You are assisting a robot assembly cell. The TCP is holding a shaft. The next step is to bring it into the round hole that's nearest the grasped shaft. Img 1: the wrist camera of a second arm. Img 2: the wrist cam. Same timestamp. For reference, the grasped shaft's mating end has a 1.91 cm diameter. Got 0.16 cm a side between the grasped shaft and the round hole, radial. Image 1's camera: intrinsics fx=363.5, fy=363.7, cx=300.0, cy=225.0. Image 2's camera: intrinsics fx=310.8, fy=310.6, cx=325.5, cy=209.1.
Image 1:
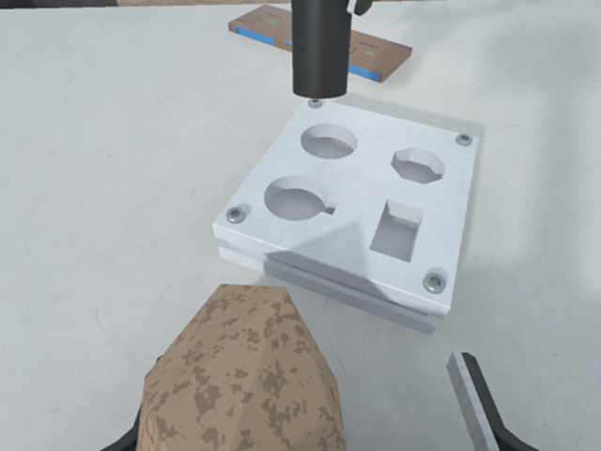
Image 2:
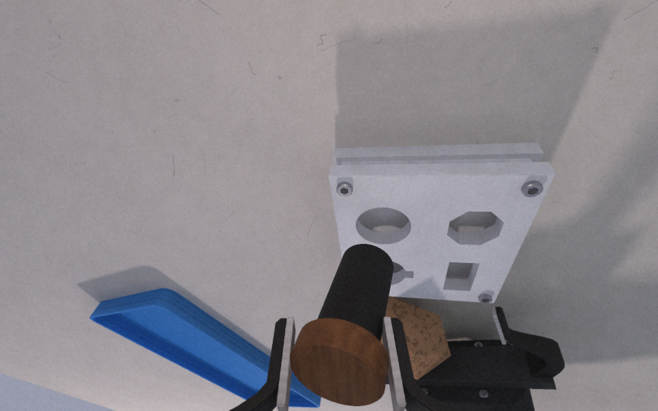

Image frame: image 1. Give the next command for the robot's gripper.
Tilt the shaft's rear end 3° right and 15° toward the camera, pivoting on its tip. Shift the shaft 4.8 mm right and 1.9 mm toward the camera. Then slide it straight in.
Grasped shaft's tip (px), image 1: [319, 91]
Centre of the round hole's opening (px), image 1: [328, 140]
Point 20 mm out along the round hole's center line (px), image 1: [333, 93]
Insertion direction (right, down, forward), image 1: [-0.02, 0.64, 0.77]
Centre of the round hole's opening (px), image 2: [382, 226]
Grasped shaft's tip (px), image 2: [367, 264]
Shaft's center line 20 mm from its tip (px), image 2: [355, 306]
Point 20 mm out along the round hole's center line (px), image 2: [381, 267]
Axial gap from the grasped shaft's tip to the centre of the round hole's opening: 19.4 mm
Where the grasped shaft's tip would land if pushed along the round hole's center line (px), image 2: [370, 226]
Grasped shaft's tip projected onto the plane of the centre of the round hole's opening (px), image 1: [316, 136]
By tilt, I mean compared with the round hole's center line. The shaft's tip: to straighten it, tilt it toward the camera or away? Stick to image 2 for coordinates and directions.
Toward, by 13°.
